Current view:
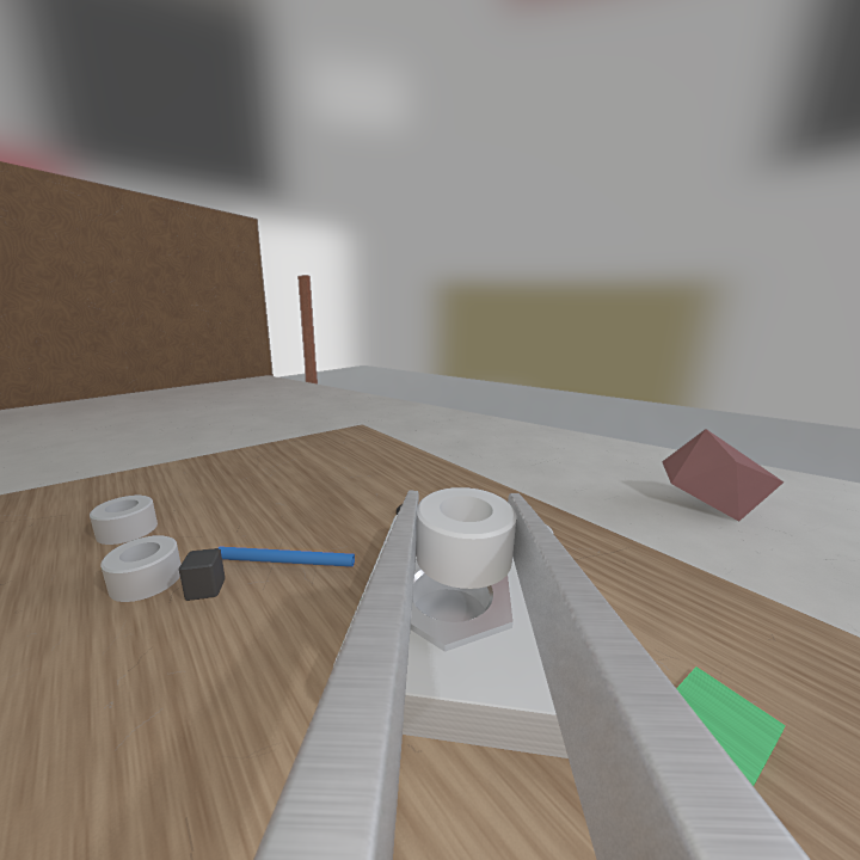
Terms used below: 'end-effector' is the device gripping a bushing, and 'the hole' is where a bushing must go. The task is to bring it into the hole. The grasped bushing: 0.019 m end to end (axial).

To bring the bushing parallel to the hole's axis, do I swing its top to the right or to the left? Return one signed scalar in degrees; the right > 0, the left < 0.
0
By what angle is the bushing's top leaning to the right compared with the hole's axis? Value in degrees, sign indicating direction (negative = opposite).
0
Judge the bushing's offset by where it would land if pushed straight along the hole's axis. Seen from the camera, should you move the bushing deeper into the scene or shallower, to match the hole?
Deeper
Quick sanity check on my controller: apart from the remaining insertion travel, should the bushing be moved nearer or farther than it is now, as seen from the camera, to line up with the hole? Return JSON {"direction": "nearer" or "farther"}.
{"direction": "farther"}
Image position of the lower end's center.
[463, 555]
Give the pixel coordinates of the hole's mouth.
[450, 589]
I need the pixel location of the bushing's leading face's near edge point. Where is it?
[462, 588]
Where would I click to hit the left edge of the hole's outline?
[412, 586]
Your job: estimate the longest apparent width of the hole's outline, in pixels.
78 px
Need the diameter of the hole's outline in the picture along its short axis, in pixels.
54 px
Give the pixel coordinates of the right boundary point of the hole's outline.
[489, 592]
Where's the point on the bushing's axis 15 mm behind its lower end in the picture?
[465, 519]
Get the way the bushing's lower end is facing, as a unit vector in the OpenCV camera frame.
[-0.02, 0.96, 0.29]
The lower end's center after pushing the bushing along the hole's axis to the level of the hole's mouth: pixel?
[458, 650]
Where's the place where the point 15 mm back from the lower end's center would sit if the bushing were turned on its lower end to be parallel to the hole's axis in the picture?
[465, 519]
